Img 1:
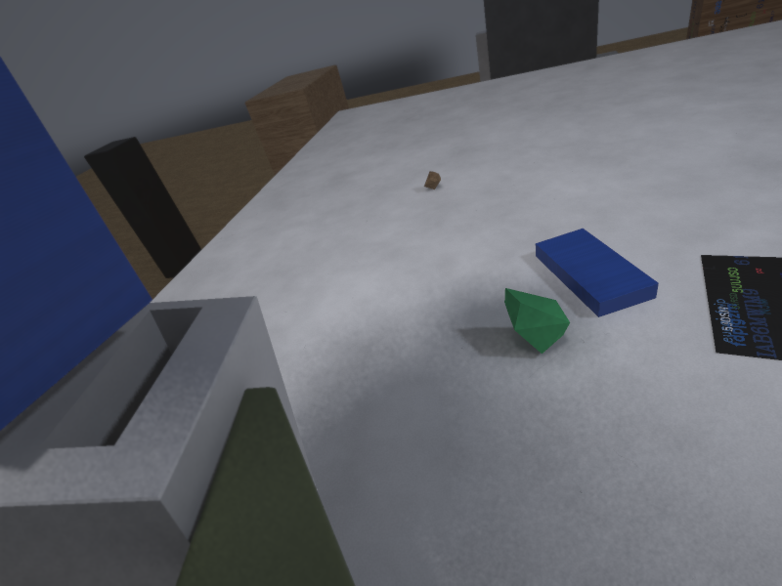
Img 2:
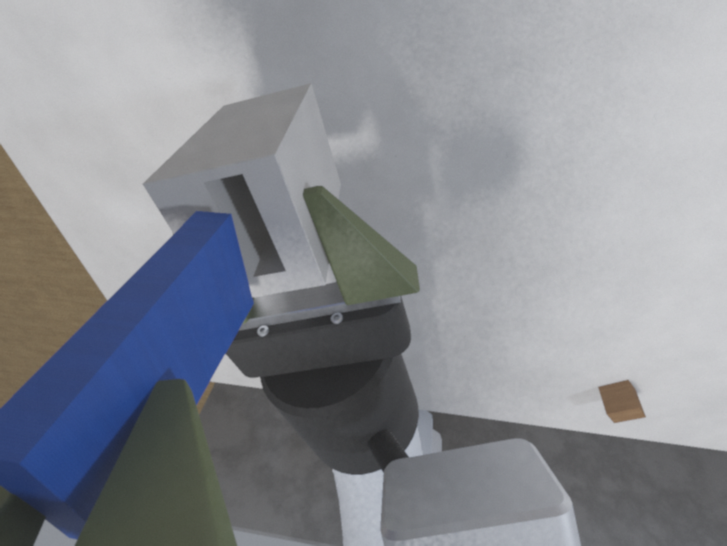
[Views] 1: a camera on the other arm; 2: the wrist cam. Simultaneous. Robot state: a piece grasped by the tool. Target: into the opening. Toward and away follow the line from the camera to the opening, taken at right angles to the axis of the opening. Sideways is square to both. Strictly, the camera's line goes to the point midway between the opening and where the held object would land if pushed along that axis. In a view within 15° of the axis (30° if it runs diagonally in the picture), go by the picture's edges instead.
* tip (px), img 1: [60, 360]
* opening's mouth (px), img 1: [135, 365]
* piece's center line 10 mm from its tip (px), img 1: [23, 315]
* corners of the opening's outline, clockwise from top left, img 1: [149, 310], [202, 306], [114, 445], [37, 449]
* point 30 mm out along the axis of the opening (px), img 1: [56, 226]
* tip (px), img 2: [227, 260]
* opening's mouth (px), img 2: [248, 230]
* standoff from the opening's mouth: 7.1 mm
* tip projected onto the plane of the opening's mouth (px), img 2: [233, 248]
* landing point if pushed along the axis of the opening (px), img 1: [80, 388]

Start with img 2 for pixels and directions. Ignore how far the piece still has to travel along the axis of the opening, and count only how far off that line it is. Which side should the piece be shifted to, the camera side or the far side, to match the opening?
The camera side, 9.4 mm.

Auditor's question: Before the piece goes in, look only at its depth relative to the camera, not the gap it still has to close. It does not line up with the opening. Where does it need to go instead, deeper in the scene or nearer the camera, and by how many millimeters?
Nearer the camera, 9.4 mm

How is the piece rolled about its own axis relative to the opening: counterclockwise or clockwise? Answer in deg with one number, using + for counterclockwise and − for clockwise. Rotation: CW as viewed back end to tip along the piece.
-12

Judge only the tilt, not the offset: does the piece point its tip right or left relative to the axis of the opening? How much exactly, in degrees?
7° right

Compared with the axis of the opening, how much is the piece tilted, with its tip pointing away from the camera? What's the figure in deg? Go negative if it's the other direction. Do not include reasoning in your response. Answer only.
-4

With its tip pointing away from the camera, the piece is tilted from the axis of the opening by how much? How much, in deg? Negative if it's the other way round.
-4

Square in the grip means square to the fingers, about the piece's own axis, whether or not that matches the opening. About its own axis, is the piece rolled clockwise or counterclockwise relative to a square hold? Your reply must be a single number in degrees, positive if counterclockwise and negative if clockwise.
-4

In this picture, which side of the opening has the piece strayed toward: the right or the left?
It has strayed toward the left.

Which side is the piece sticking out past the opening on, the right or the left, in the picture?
left

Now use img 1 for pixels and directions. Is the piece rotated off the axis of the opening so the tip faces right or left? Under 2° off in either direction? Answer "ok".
right

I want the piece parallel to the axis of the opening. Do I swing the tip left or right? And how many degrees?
4° left

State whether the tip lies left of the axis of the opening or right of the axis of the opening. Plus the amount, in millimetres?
9.5 mm left
